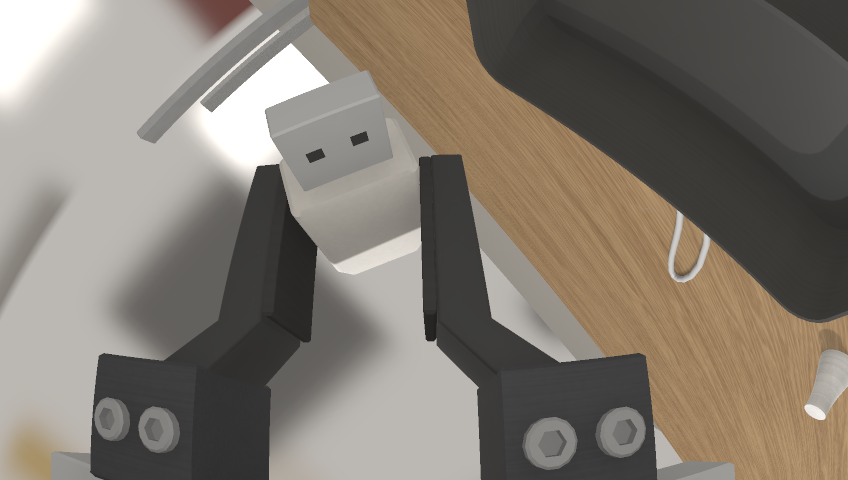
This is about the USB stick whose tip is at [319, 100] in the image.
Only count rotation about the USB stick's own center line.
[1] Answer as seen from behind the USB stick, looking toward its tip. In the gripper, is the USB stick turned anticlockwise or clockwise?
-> clockwise
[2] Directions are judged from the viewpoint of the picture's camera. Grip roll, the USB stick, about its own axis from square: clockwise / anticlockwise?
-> anticlockwise
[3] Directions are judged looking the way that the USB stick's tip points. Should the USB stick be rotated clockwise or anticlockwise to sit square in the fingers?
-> anticlockwise
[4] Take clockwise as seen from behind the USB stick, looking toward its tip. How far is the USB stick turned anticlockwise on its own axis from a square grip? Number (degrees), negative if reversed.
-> -20
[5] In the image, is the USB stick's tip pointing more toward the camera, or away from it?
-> toward
